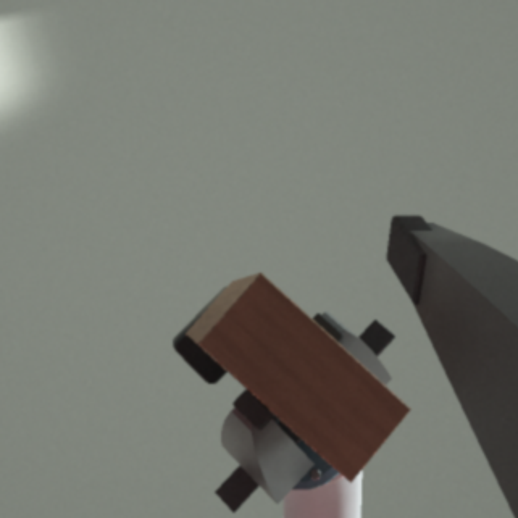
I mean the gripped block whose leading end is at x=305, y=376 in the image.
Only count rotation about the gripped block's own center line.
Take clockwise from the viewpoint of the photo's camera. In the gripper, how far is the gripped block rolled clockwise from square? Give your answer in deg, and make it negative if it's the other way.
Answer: -3
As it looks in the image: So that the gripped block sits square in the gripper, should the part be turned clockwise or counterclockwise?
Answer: clockwise
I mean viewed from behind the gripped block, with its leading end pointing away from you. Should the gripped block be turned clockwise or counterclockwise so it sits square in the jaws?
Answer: counterclockwise
